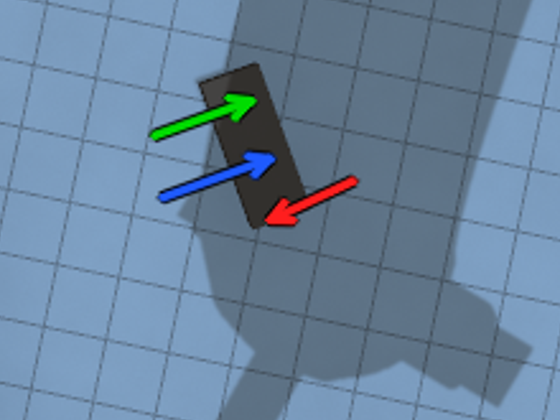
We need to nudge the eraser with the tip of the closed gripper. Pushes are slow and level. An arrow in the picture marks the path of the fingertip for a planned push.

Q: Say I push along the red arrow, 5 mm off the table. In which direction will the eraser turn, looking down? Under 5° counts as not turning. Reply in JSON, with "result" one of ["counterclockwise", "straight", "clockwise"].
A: {"result": "clockwise"}
